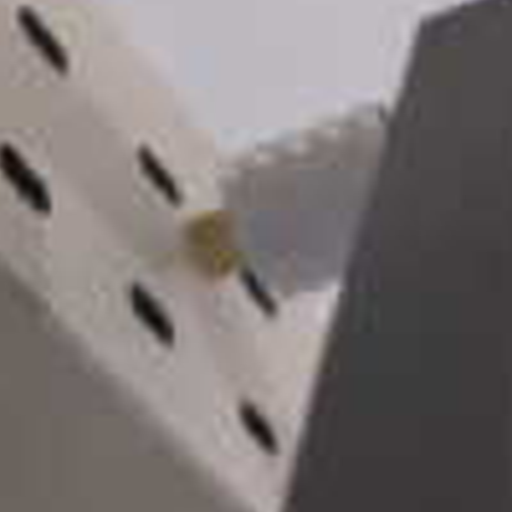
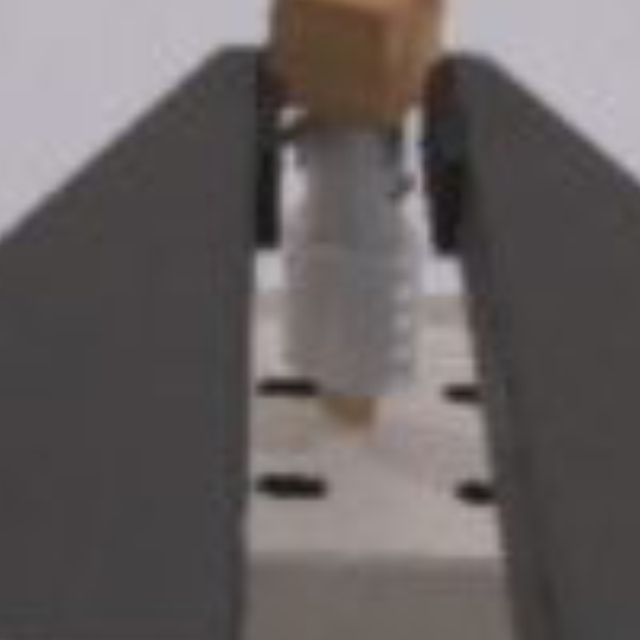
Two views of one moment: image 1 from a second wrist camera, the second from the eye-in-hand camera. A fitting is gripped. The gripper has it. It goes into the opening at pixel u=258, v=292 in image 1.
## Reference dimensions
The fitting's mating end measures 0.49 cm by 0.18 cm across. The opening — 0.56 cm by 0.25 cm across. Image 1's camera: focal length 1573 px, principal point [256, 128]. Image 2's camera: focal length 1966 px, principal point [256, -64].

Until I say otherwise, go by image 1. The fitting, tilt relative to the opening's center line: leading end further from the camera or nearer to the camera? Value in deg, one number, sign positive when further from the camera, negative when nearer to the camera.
2
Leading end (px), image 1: [197, 252]
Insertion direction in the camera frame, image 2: [-0.03, 0.93, 0.38]
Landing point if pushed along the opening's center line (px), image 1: [189, 254]
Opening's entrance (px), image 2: [477, 394]
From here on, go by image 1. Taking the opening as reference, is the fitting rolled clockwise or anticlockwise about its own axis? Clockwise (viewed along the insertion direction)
Clockwise
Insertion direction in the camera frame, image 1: [-0.88, 0.33, 0.34]
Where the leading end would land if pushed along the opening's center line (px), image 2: [347, 420]
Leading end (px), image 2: [347, 412]
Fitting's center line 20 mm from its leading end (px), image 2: [353, 189]
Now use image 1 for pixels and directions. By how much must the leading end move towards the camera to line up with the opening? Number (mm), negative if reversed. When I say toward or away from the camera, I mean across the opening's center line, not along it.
-10
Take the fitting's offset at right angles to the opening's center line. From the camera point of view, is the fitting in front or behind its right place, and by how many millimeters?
In front, 10 mm
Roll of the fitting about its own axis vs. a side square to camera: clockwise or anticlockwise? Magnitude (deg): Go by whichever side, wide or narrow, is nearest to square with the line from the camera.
Can't tell exactly from this view: somewhere between 9° clockwise and 27° anticlockwise. I'd look again from closer, or from another side.
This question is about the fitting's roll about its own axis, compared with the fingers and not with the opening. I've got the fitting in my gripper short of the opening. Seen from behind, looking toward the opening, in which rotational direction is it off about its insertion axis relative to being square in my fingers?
Clockwise
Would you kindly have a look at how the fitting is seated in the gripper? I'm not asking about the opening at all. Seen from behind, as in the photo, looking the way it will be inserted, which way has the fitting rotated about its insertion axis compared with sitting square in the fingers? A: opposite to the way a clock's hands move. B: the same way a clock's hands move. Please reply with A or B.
B
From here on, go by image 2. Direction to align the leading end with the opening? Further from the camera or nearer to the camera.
Further
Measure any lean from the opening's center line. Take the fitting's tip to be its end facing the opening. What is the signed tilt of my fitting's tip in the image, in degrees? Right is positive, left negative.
2°
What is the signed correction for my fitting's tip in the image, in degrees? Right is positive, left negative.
-2°
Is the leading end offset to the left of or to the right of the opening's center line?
Left
